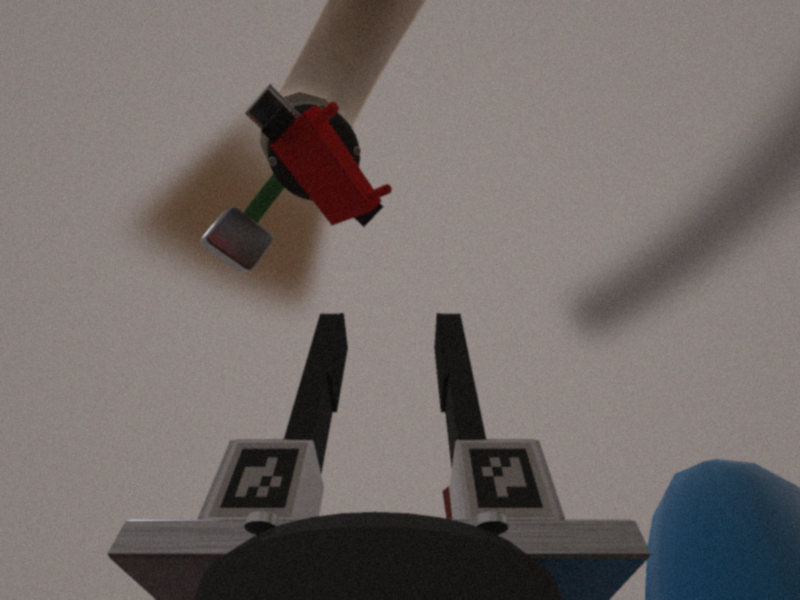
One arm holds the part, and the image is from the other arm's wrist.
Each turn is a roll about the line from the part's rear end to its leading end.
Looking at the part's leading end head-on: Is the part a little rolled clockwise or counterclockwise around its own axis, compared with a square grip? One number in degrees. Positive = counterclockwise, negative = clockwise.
-12
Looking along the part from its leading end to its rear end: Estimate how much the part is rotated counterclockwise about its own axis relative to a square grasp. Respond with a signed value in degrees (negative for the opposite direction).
-12
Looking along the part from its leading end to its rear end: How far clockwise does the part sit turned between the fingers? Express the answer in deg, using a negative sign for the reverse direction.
+12
